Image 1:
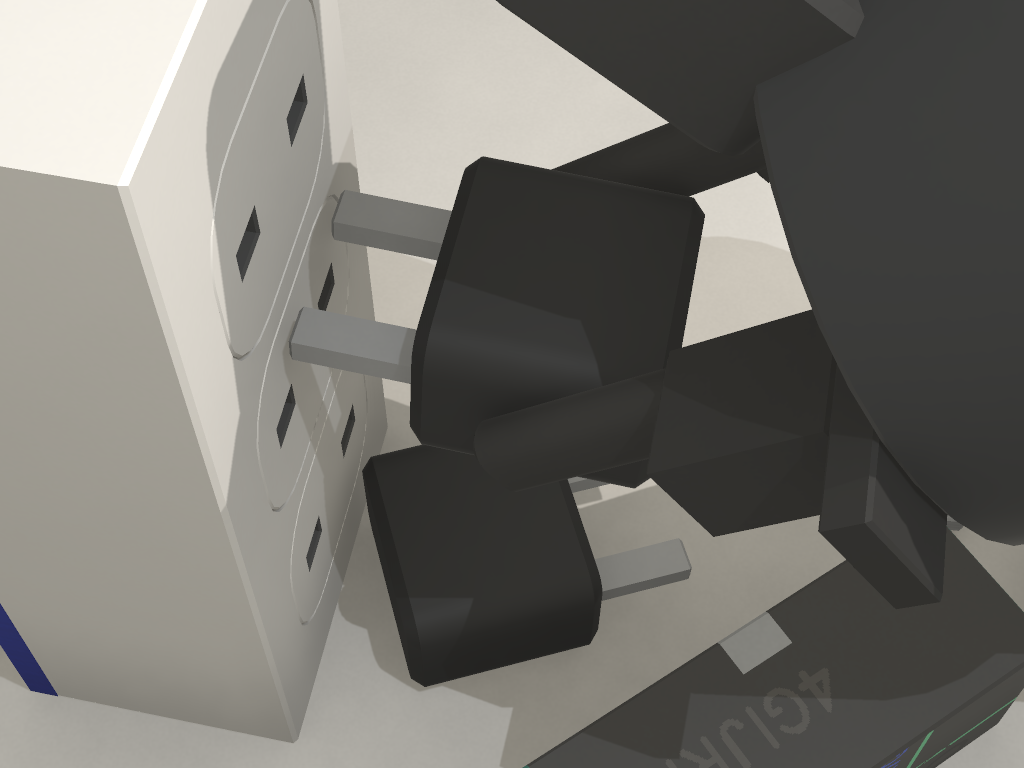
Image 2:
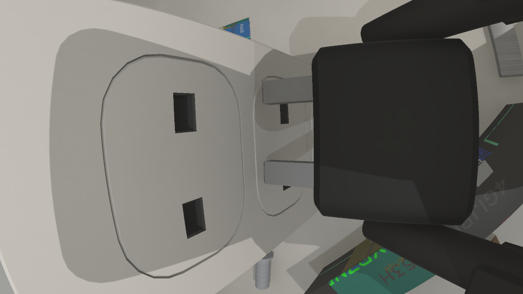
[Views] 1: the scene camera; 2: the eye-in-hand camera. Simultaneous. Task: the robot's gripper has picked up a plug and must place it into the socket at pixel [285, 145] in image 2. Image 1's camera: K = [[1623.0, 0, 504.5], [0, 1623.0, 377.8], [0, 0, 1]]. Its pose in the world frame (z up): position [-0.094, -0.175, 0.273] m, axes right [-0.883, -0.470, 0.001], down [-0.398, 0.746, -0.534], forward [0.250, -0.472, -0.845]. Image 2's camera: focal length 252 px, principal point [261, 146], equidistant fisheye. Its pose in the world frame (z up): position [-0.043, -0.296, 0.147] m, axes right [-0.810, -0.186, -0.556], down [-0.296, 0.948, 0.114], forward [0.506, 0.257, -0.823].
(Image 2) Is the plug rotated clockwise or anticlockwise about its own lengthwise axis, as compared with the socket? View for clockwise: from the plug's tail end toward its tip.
Clockwise

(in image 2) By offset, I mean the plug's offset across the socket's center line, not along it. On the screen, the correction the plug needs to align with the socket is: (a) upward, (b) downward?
(b) downward

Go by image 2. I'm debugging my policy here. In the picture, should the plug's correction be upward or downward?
Downward

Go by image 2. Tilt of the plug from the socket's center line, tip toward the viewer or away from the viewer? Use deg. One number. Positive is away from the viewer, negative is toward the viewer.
-3

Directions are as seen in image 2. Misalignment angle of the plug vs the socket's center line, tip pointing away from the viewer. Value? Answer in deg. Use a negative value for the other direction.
-3

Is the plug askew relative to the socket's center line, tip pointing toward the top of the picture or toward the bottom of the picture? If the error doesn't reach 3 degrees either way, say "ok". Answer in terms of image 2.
ok

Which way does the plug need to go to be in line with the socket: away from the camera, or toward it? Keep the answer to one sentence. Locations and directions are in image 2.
It needs to go away from the camera.

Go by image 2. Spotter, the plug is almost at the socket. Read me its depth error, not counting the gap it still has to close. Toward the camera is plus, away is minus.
+14 mm

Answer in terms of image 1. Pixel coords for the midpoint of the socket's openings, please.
[306, 353]

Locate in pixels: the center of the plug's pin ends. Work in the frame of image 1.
[316, 271]

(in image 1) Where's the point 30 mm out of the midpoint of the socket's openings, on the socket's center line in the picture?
[506, 388]

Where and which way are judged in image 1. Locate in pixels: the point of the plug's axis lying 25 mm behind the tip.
[489, 306]

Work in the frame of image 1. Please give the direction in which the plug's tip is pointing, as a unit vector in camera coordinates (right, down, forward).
[-0.98, -0.20, 0.07]

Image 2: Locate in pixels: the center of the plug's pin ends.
[265, 132]

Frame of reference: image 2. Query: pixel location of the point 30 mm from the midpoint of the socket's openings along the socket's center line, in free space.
[377, 146]

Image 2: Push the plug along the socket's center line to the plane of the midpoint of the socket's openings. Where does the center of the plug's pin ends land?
[261, 132]

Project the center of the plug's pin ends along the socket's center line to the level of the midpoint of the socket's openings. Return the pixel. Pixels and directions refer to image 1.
[306, 269]
